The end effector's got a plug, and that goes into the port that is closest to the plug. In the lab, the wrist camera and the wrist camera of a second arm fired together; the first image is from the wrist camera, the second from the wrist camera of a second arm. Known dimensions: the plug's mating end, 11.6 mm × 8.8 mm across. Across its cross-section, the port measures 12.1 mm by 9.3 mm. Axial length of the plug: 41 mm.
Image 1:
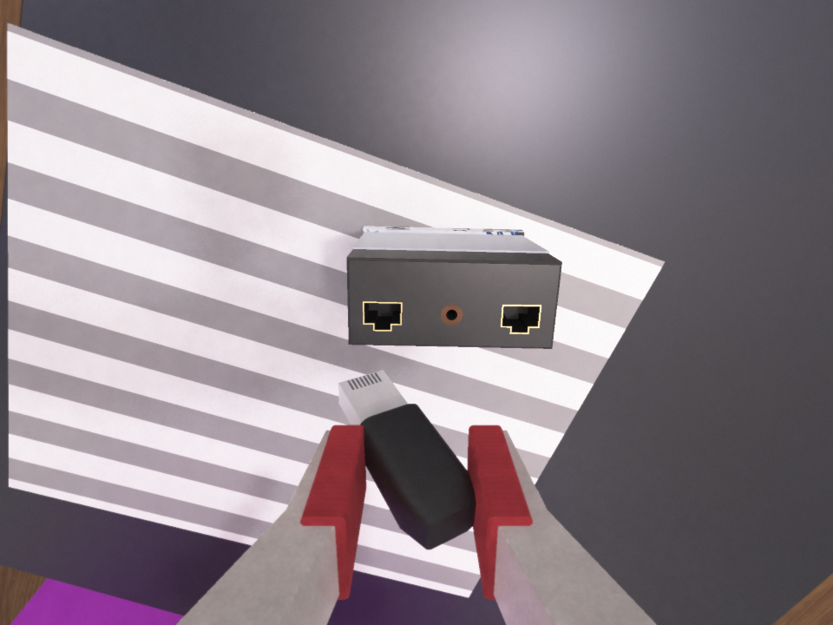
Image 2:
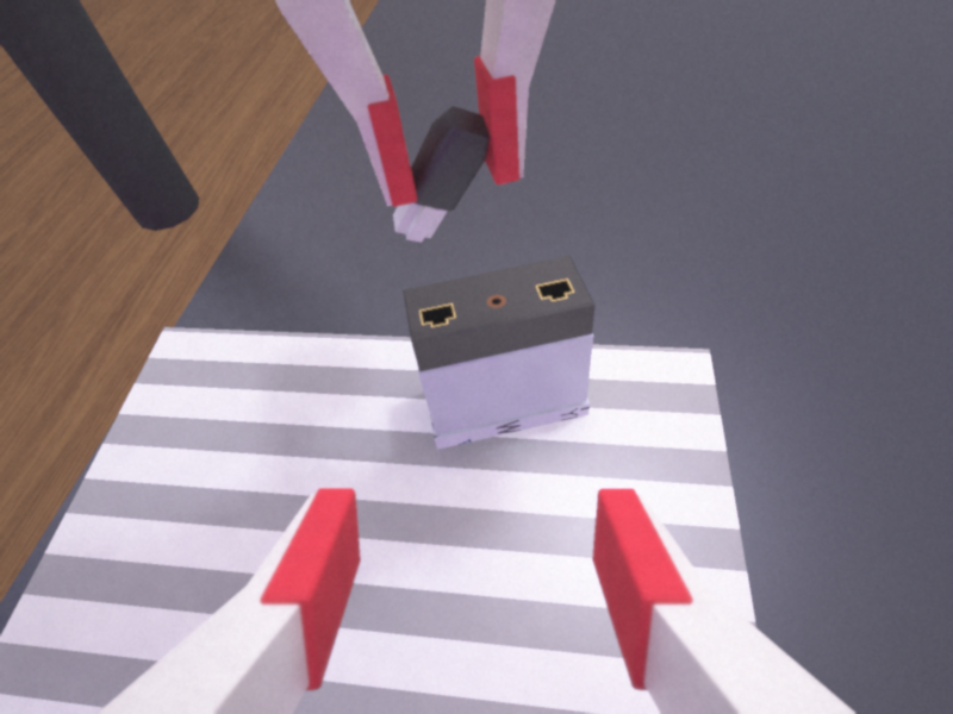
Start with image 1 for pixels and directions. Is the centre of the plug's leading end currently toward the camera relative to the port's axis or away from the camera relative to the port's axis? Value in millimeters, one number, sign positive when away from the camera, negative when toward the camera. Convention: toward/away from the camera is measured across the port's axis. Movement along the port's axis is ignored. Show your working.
Image 1: tip at [360, 385], port at [382, 313]
Image 2: tip at [411, 227], port at [437, 314]
Let g be the gap along the axis, d the offset away from image 1's camera, and s the offset to the right in image 1
s ≈ -0.9 mm
In image 1 it looks 18.4 mm out along the axis: 0.3 g + 0.95 d + 0.01 s = 18.4
In image 2 it looks 28.0 mm out along the axis: 0.72 g - 0.68 d - 0.16 s = 28.0
Solving: g = 43.9 mm, d = 5.5 mm
Answer: +5.5
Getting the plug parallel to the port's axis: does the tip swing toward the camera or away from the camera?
Away
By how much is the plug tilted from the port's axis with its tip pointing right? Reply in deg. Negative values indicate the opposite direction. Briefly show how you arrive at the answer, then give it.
Tip at [360, 385]
30 mm back along its center line: [421, 478]
If it were straight, that would be at [341, 459]
The difference has a component of 84.3 px right
At about 5.26 px/mm, that's 84.3 / 5.26 = 16.0 mm
Its rear end leans asin(16.0 / 30) = 32° that way, so its tip points left
Answer: -32
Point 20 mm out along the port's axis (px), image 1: [377, 333]
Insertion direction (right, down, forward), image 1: [0.00, -0.29, 0.96]
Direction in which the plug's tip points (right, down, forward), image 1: [-0.48, -0.50, 0.72]
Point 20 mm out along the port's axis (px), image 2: [428, 274]
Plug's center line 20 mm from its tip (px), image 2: [436, 181]
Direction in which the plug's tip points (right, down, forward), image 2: [-0.45, 0.45, 0.77]
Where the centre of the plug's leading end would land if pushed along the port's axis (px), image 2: [433, 324]
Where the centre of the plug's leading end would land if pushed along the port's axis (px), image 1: [375, 327]
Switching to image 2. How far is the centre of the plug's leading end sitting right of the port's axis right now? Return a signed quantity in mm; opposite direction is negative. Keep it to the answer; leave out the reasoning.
-2.2
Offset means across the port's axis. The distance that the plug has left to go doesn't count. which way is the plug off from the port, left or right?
left
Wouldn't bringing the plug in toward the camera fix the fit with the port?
No
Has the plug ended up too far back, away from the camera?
No
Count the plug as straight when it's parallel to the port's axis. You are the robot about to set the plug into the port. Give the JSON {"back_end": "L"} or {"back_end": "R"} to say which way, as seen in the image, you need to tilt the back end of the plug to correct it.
{"back_end": "L"}
